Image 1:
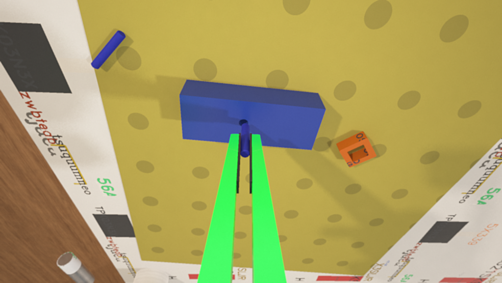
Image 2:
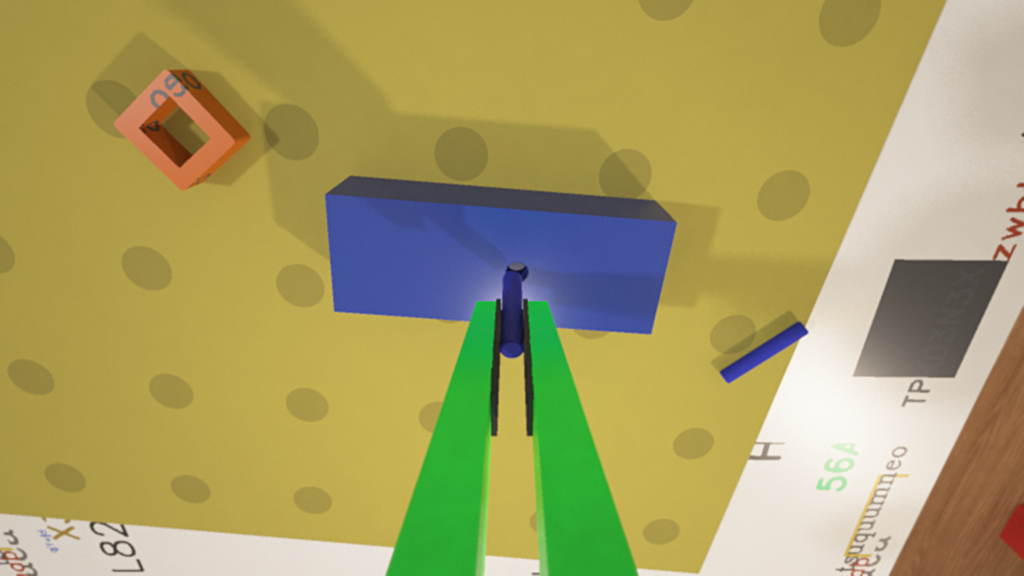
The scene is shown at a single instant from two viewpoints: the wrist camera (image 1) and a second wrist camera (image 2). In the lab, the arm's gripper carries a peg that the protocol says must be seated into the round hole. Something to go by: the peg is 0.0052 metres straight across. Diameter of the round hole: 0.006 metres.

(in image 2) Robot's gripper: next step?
Swing the peg's back end 6° to the near side, pivoting on its tip. Move the peg 1 mm right. Then slide it straight in.
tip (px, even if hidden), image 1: [245, 126]
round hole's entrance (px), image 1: [243, 123]
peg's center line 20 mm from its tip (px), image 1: [245, 142]
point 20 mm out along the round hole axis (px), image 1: [243, 141]
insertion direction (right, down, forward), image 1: [-0.01, -0.62, 0.78]
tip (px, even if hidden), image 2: [512, 278]
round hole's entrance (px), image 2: [516, 272]
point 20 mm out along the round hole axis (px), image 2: [517, 304]
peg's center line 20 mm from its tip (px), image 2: [512, 320]
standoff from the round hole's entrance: 4 mm
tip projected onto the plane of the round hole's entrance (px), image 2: [512, 272]
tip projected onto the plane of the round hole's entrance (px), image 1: [245, 123]
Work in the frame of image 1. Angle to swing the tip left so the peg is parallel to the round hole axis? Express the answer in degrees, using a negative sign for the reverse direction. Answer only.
0
